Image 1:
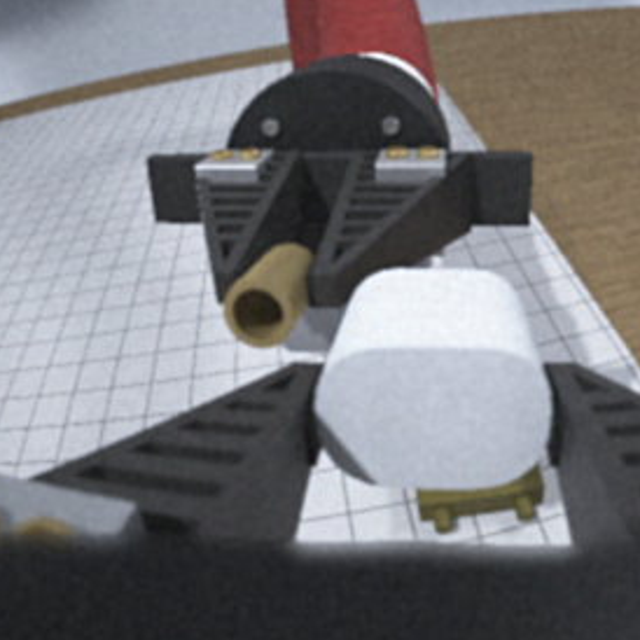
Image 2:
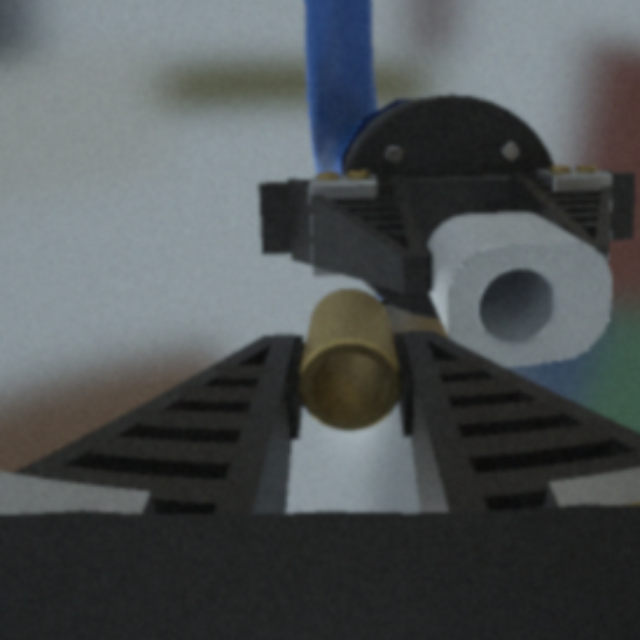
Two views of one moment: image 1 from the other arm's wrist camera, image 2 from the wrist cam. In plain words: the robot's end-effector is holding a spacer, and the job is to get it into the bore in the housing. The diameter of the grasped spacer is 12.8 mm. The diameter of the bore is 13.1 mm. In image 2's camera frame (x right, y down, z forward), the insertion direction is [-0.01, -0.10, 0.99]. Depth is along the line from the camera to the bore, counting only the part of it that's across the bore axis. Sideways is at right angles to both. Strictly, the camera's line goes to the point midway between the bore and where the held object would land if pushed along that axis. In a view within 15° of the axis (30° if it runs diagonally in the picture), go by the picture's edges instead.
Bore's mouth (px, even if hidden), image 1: (420, 329)
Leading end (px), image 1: (257, 314)
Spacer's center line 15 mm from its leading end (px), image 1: (279, 287)
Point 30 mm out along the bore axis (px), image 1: (425, 270)
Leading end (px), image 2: (349, 326)
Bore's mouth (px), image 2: (517, 307)
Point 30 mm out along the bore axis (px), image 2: (582, 384)
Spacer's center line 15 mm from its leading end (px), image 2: (349, 360)
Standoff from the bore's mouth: 0.4 mm
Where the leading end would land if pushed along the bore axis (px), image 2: (349, 325)
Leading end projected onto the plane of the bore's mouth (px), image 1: (257, 315)
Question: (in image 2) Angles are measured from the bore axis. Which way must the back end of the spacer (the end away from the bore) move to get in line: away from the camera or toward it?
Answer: Away from the camera
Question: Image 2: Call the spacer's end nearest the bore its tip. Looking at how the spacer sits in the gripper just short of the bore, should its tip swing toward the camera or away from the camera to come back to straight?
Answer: Its tip should swing 2° toward the camera.
